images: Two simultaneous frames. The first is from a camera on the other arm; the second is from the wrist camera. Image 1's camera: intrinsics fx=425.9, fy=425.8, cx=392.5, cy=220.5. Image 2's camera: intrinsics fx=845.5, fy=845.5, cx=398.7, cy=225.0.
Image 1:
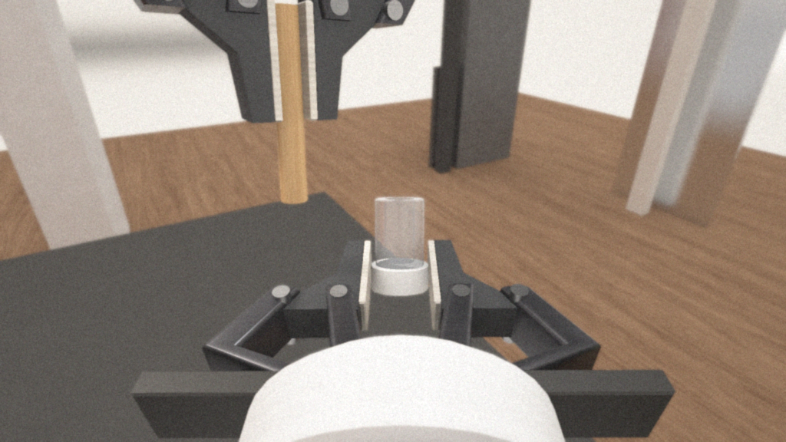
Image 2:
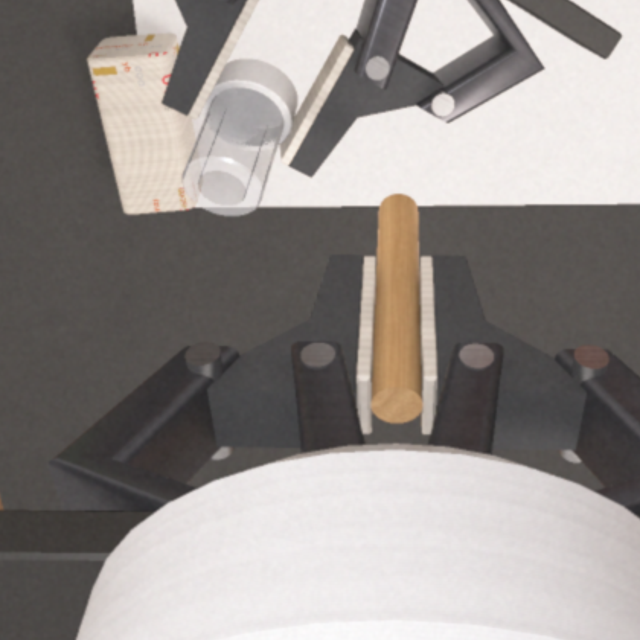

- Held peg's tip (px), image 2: [398, 209]
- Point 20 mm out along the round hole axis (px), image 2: [193, 270]
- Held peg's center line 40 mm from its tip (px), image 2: [397, 364]
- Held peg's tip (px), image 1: [294, 199]
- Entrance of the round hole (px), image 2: [222, 188]
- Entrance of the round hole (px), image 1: [399, 198]
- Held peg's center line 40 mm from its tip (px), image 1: [284, 41]
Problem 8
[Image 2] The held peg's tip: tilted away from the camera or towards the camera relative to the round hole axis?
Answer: Away
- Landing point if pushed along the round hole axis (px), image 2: [398, 206]
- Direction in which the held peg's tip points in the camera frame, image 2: [0.00, -0.57, 0.82]
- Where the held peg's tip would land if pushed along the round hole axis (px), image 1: [294, 203]
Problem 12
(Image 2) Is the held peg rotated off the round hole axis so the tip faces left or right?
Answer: Left
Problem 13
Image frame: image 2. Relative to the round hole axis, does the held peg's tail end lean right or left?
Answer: Right
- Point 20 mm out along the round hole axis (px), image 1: [399, 133]
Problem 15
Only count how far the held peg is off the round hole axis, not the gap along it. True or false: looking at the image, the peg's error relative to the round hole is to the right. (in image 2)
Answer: True
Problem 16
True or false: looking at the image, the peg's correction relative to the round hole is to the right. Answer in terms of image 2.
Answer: False
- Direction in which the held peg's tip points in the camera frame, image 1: [-0.02, 0.94, 0.34]
